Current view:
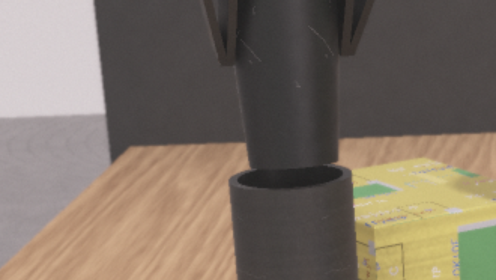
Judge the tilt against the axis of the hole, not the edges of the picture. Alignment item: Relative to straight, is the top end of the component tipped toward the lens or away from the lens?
The top end is tipped 6° away from the lens.

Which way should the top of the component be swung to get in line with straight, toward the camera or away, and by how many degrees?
Toward the camera, 6°

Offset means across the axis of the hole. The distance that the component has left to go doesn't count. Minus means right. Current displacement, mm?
-1 mm

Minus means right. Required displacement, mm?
1 mm
